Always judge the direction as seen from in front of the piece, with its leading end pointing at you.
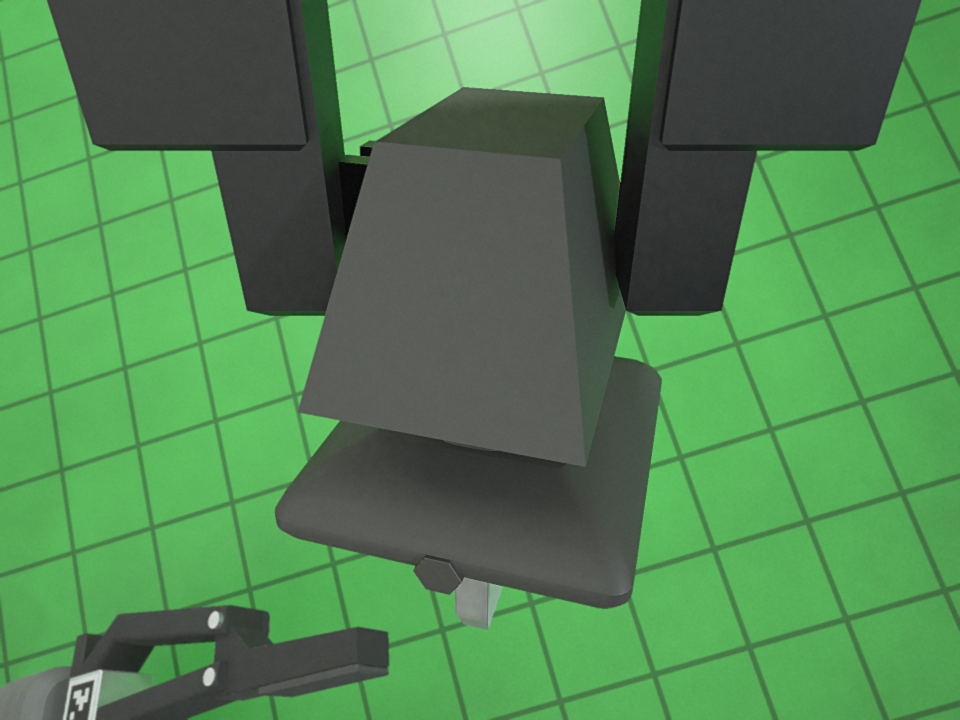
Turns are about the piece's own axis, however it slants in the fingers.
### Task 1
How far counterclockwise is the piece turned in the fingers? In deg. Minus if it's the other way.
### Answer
16

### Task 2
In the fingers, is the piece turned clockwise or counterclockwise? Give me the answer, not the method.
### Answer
counterclockwise
